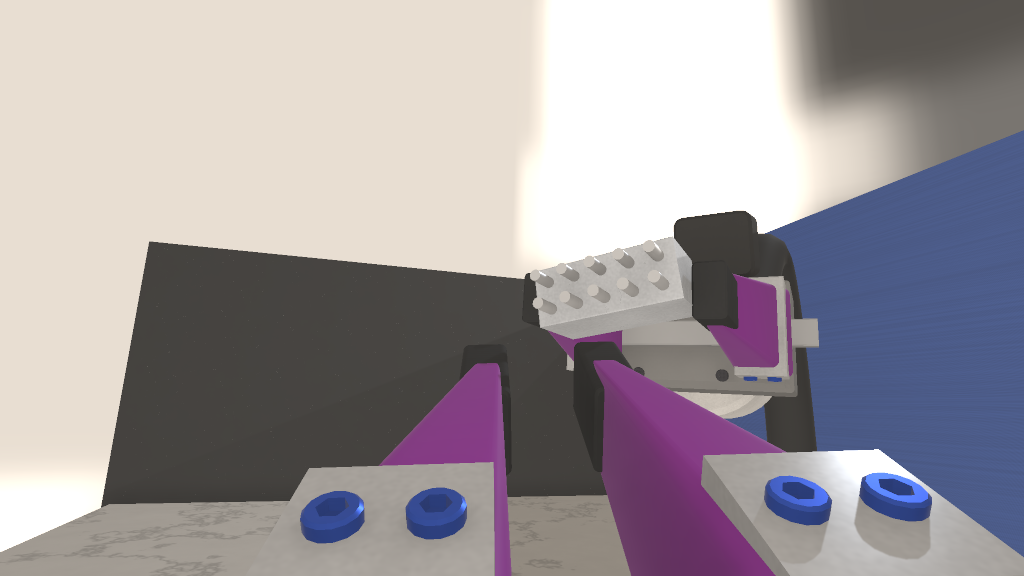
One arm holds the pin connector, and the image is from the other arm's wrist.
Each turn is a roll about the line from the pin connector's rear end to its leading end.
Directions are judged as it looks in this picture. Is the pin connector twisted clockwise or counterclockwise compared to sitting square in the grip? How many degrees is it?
Counterclockwise, 10.1 degrees
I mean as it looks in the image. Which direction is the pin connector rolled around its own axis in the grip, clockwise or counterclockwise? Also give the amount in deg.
Counterclockwise, 10.1 degrees
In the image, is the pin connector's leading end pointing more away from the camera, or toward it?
Toward
